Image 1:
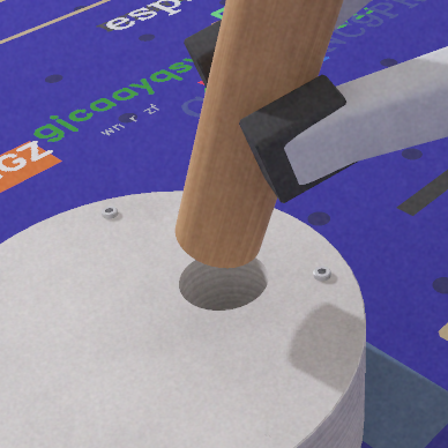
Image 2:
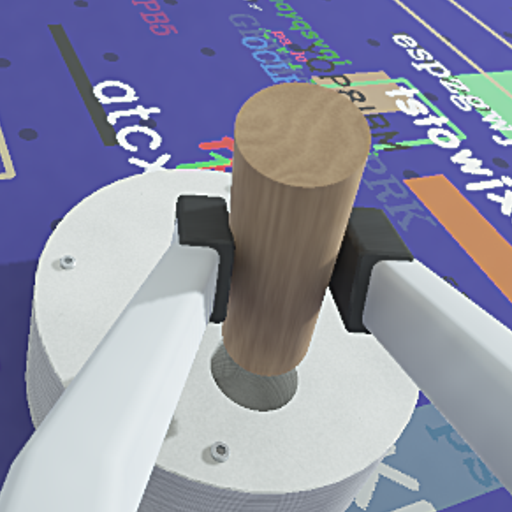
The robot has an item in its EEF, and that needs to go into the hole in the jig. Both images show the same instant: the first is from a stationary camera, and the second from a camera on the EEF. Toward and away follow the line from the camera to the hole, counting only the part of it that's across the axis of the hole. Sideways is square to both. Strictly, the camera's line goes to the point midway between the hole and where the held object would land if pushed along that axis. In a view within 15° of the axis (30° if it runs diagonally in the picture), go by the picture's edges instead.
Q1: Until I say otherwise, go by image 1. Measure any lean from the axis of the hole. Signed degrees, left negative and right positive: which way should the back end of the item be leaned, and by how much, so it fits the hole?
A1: -16°
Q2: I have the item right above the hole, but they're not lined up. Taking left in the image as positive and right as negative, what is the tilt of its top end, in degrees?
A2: -16°
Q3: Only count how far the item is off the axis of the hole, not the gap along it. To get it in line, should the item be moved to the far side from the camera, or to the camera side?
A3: To the far side from the camera, 1.0 mm.
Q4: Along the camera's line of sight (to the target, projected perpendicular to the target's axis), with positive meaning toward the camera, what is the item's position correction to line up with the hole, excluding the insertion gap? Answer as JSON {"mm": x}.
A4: {"mm": -1.0}
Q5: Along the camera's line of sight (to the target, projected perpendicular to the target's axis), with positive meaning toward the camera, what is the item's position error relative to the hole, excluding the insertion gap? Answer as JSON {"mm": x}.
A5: {"mm": 1.0}
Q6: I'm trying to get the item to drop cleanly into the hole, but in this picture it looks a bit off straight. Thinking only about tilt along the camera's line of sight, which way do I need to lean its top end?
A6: Away from the camera
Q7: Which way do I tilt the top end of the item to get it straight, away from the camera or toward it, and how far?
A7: Away from the camera, 8 degrees
